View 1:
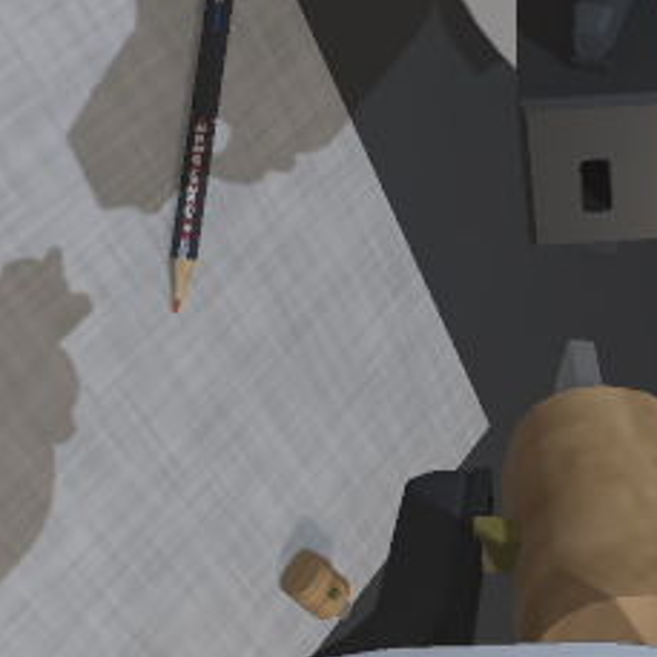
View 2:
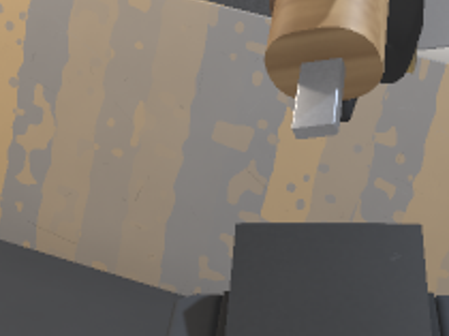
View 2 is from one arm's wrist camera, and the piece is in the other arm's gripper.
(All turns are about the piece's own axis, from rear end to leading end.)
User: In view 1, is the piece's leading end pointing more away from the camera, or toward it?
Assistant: Away

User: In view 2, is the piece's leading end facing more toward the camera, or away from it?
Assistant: Toward

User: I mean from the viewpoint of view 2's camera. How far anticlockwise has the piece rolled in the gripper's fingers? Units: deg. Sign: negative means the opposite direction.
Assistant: 13
